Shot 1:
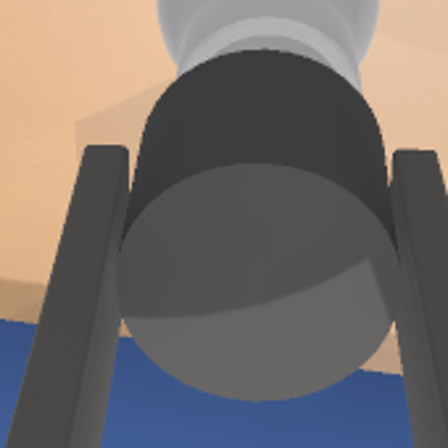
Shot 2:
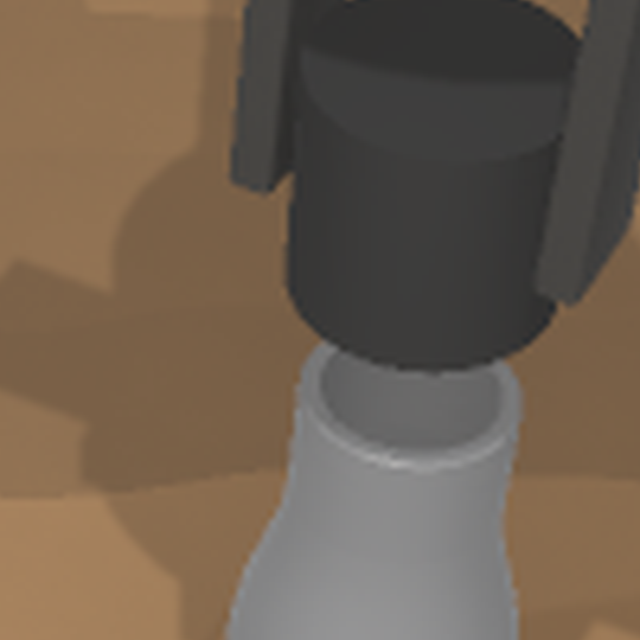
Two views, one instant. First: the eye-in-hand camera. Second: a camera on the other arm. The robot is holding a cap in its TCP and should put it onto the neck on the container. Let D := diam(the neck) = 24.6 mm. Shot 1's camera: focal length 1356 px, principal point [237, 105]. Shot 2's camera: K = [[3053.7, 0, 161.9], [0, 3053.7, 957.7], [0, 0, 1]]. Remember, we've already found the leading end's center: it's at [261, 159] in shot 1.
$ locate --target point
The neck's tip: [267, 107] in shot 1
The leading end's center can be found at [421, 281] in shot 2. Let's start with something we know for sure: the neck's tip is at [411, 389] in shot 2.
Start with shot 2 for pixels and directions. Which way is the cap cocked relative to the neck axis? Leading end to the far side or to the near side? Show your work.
If it were straight, the cap would be seen about 52° from end-on
It's seen about 50° from end-on
Its back end leans 52 - 50 = 2° to the near side, so its leading end points to the far side
=> Far side
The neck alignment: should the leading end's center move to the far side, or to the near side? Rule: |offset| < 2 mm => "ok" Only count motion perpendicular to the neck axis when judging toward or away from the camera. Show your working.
Shot 2: leading end at [421, 281], neck at [411, 389]
Shot 1: leading end at [261, 159], neck at [267, 107]
Let g be the gap along the axis, d the offset away from shot 2's camera, and s the offset to the right in shot 2
s ≈ -0.7 mm
In shot 2 it looks 11.2 mm out along the axis: 0.76 g + 0.64 d = 11.2
In shot 1 it looks 6.2 mm out along the axis: 0.43 g - 0.86 d - 0.27 s = 6.2
Solving: g = 14.5 mm, d = 0.3 mm
=> ok
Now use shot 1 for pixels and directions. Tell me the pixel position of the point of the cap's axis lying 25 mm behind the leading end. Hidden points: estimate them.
[258, 278]
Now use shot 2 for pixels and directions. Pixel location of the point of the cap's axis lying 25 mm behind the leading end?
[446, 83]
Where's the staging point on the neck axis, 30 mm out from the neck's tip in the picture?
[446, 161]
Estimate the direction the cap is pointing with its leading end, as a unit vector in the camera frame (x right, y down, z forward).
[-0.03, 0.61, 0.79]
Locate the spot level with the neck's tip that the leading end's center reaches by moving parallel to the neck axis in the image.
[405, 387]
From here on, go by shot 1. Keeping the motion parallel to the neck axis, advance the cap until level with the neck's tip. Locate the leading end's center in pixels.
[262, 107]
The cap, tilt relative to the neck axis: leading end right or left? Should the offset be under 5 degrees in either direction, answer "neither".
neither
